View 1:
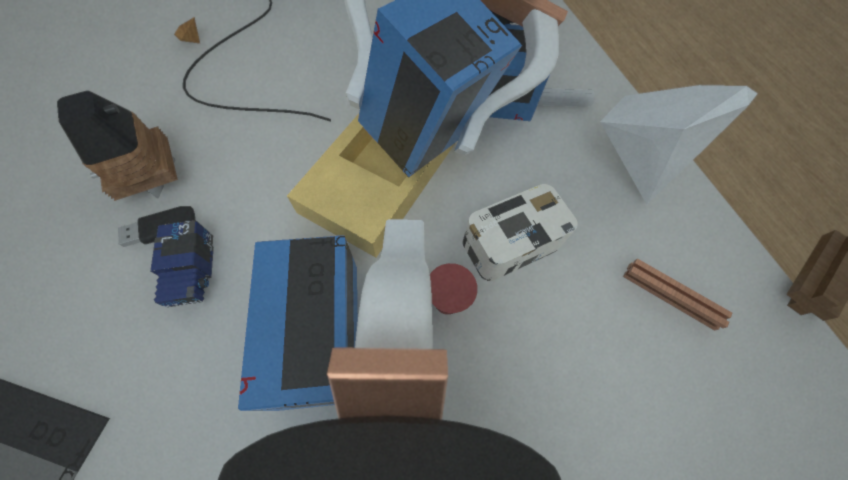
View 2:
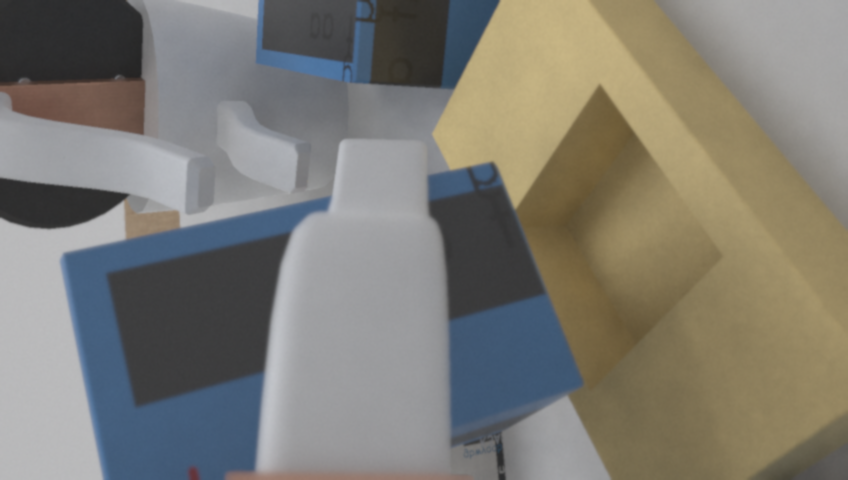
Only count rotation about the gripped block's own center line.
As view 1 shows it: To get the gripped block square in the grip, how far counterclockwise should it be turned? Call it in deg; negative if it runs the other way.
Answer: 29

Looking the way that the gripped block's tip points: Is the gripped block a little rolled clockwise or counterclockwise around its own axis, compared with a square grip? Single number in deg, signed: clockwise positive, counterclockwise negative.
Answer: 29

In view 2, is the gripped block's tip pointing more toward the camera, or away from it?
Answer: Away
